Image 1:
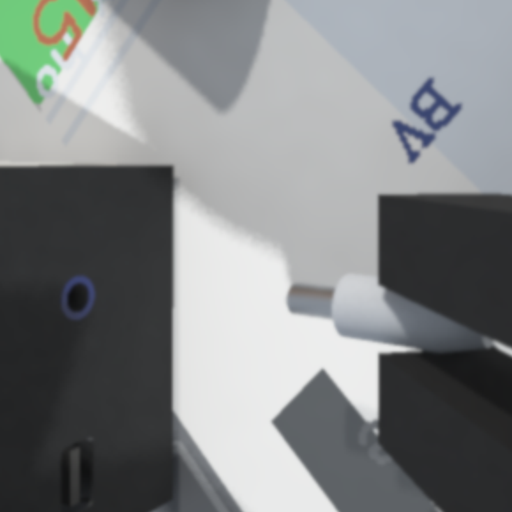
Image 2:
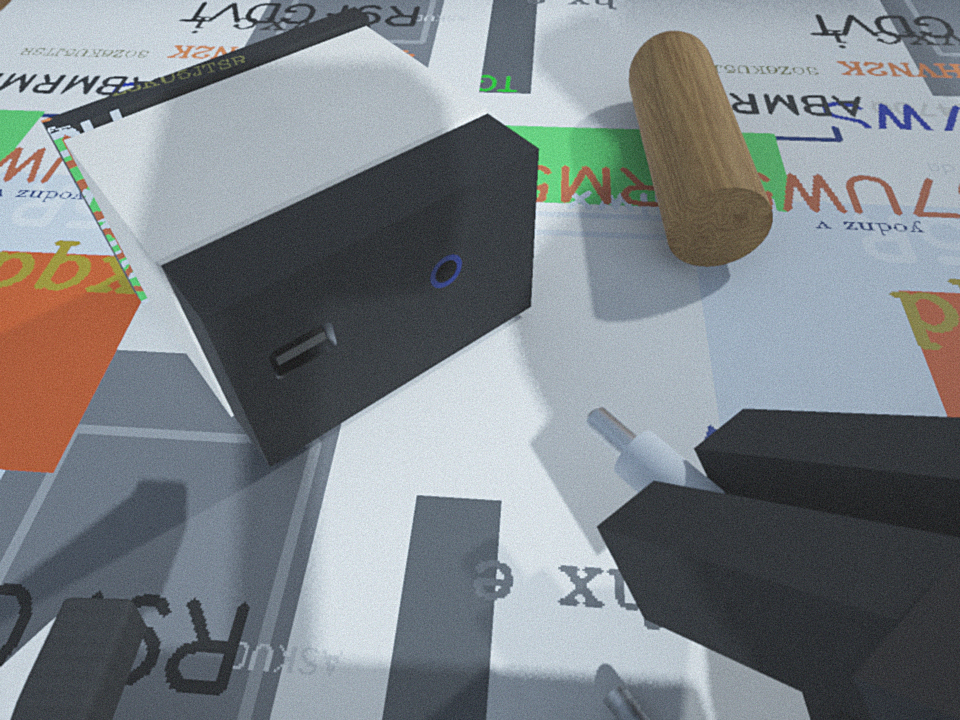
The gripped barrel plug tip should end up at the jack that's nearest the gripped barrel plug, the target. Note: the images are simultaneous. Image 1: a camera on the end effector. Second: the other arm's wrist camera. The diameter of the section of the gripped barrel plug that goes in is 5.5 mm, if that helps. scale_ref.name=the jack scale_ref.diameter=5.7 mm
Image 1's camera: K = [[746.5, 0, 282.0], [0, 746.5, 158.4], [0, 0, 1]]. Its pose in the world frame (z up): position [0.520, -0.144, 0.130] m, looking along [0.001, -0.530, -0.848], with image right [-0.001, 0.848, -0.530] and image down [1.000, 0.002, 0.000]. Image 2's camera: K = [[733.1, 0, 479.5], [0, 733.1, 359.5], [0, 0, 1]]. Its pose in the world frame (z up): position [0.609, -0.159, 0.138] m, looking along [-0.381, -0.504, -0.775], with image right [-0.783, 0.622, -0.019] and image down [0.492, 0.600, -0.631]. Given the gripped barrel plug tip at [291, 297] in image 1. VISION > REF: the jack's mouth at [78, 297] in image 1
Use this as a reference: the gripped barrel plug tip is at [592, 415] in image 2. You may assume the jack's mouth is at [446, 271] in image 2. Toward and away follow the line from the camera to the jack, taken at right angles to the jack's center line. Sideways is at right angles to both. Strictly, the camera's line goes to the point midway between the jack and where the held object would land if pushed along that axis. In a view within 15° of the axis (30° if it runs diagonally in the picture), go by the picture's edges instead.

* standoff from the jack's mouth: 42.2 mm
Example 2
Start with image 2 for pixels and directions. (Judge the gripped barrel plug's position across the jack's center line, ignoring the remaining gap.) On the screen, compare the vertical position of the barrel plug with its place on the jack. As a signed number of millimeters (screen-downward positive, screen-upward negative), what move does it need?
-1.8 mm
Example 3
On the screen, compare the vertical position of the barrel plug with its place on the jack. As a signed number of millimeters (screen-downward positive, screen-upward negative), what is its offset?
+1.8 mm
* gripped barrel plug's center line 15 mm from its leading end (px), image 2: [650, 466]
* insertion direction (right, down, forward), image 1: [-0.85, 0.00, 0.53]
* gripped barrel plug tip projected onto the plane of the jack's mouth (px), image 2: [458, 294]
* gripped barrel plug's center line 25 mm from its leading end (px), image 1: [429, 316]
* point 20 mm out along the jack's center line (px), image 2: [507, 326]
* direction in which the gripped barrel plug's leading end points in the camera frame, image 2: [-0.62, -0.57, 0.54]
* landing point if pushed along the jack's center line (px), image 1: [111, 276]
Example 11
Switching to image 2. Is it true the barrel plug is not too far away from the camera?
No
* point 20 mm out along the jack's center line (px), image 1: [158, 309]
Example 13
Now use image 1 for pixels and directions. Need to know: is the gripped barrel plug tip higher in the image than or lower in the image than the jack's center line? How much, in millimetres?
higher, 4.8 mm
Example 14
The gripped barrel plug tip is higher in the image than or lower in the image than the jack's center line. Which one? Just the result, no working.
higher
